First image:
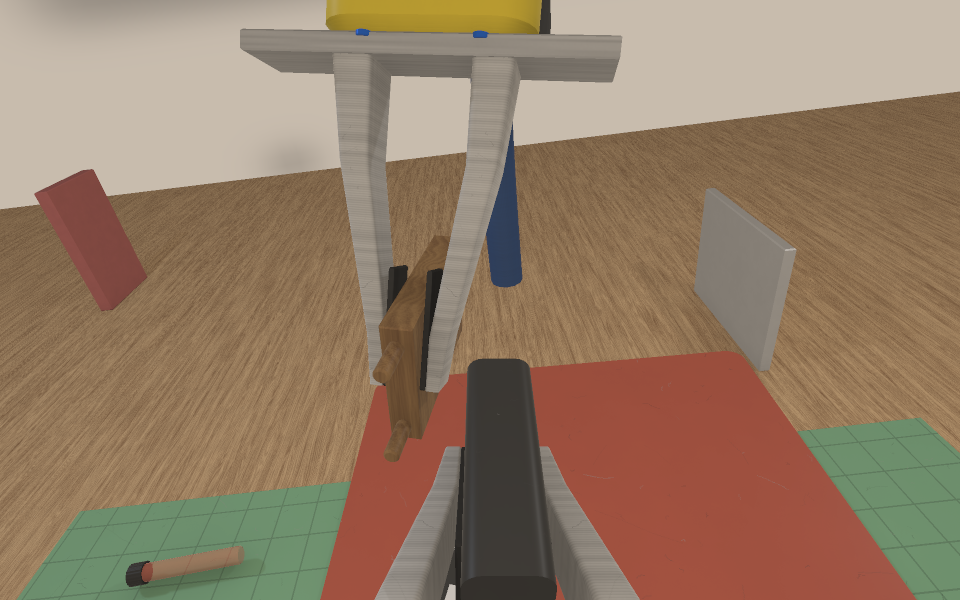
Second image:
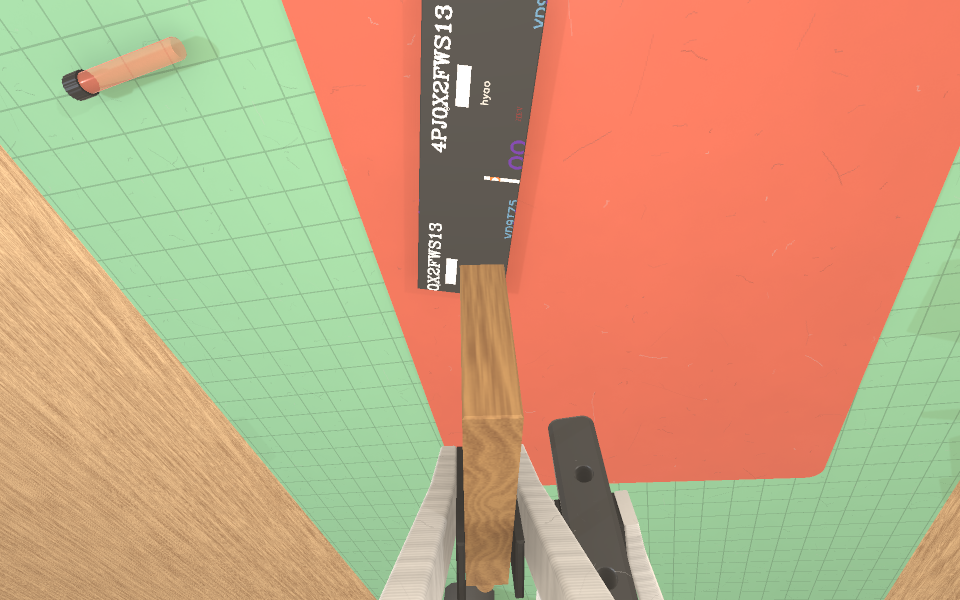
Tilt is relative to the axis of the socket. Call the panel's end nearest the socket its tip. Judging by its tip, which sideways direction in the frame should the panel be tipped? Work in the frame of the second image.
Right
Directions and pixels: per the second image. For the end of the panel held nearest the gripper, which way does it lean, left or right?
right
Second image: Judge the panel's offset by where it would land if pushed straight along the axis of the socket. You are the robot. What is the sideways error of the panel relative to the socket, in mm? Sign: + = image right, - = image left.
-32.1 mm
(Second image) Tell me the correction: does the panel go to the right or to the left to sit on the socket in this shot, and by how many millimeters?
To the right, 32.1 millimeters
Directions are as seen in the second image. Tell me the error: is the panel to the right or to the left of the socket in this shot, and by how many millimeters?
To the left, 32.1 millimeters
